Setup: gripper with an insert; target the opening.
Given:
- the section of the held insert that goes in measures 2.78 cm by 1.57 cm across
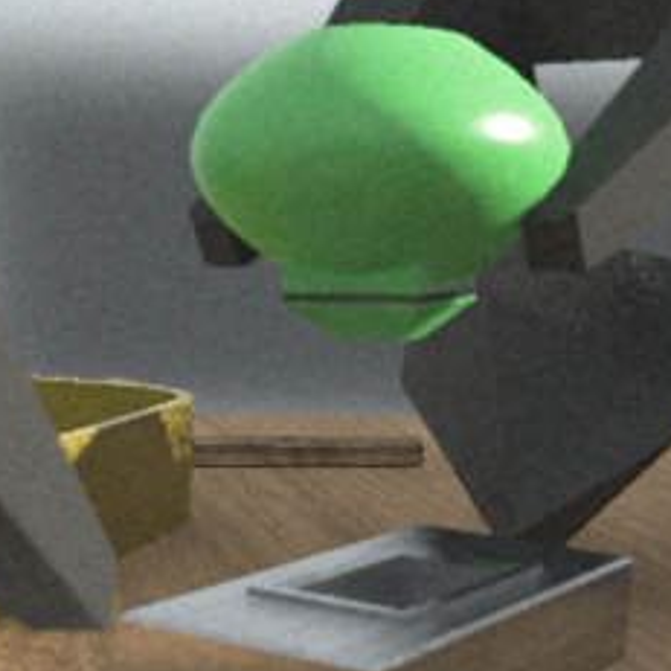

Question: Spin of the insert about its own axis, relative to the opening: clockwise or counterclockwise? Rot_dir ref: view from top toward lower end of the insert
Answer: counterclockwise

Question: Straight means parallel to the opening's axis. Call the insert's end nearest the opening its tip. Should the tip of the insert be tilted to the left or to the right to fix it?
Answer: The tip should be tilted to the left.

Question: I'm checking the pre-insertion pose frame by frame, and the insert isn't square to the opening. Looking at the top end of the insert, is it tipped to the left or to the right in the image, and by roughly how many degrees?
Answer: To the left, about 2°

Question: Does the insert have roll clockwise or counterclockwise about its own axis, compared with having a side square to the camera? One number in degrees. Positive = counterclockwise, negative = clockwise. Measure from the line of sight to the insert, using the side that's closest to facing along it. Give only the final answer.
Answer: -16

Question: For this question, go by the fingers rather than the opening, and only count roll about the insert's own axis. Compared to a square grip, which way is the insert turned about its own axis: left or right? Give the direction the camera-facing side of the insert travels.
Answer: right

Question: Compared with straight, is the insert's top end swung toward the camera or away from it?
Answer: The top end is swung away from the camera.

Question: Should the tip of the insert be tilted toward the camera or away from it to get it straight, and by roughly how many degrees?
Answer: Away from the camera, 2°

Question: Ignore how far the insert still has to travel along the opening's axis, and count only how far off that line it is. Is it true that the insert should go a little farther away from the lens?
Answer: Yes

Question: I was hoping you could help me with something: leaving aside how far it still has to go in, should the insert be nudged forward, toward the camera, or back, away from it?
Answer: back

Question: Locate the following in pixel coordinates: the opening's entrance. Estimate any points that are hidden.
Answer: (400, 575)

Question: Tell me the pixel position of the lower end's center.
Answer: (384, 338)

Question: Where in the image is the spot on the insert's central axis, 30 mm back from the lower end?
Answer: (385, 72)

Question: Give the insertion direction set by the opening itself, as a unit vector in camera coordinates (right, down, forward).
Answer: [-0.05, 0.96, 0.28]

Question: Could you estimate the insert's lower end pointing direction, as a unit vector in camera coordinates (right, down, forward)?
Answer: [-0.01, 0.97, 0.25]

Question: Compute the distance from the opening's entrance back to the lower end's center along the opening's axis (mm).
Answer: 30.2 mm

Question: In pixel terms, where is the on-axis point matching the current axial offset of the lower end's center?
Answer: (411, 335)

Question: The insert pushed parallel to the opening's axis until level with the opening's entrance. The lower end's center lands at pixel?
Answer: (374, 584)

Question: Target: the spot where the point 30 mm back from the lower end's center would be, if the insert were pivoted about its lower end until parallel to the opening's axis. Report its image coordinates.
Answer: (395, 72)

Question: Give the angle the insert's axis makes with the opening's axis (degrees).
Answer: 3 degrees

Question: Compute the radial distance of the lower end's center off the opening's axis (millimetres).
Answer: 6.5 mm
